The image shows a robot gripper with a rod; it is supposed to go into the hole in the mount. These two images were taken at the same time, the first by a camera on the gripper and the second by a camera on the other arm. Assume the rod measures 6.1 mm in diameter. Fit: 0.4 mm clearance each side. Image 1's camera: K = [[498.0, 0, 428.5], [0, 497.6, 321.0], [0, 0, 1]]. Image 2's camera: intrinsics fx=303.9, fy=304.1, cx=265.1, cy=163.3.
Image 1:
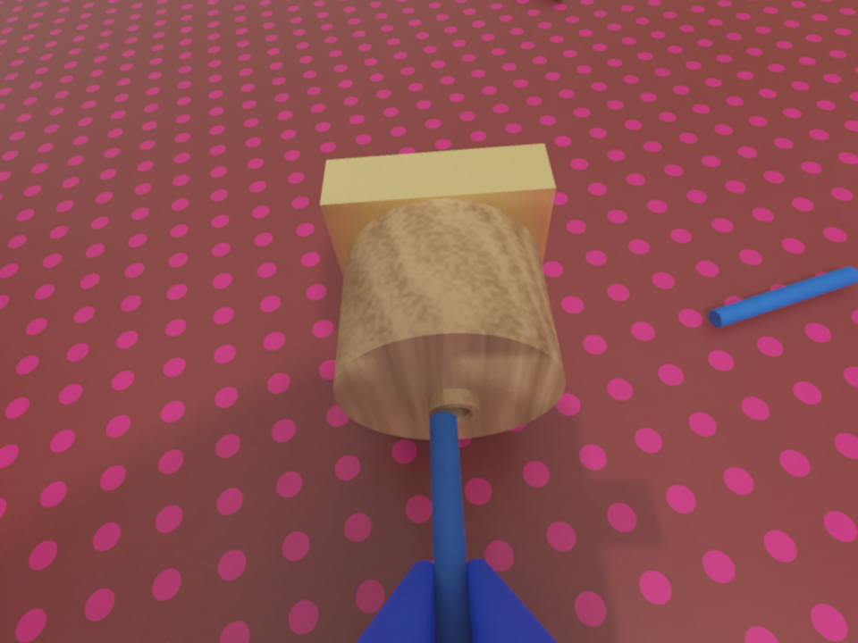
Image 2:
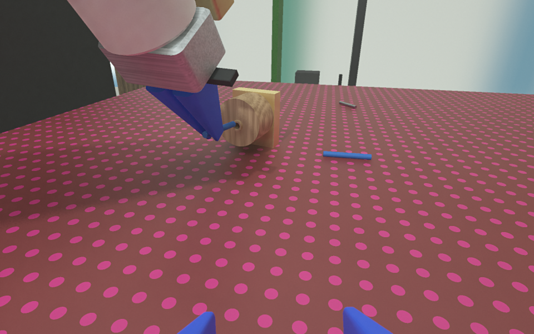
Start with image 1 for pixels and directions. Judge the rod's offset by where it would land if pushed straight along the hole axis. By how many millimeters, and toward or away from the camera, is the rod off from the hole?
2.4 mm toward the camera.
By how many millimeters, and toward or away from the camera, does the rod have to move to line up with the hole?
2.4 mm away from the camera.
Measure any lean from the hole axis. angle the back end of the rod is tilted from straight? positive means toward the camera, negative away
+4°
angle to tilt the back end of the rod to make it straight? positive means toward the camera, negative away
-4°
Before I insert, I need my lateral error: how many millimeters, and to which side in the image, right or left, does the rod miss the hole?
2.5 mm, left
